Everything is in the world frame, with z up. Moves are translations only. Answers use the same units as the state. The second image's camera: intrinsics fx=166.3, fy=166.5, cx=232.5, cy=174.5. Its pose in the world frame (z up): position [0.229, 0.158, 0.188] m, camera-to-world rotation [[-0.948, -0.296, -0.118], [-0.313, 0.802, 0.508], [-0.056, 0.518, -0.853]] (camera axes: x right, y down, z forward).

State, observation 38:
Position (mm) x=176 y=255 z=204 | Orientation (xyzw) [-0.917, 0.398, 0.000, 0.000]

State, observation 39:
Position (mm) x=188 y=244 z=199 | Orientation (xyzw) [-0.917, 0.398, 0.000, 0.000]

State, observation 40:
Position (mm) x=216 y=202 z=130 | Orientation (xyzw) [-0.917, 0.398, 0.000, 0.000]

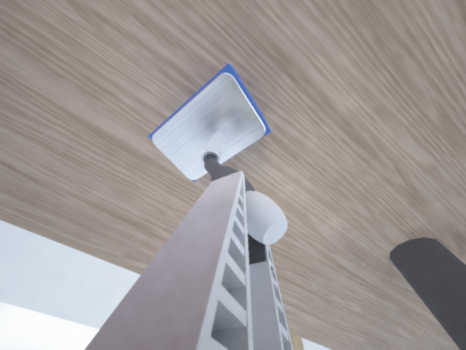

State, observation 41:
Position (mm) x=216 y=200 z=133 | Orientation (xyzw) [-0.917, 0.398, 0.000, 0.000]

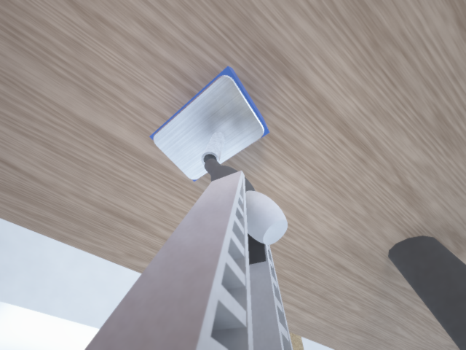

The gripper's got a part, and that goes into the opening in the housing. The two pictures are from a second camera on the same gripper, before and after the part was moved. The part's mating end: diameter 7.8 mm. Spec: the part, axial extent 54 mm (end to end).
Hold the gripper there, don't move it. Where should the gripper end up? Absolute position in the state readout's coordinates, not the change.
x=216 y=200 z=133
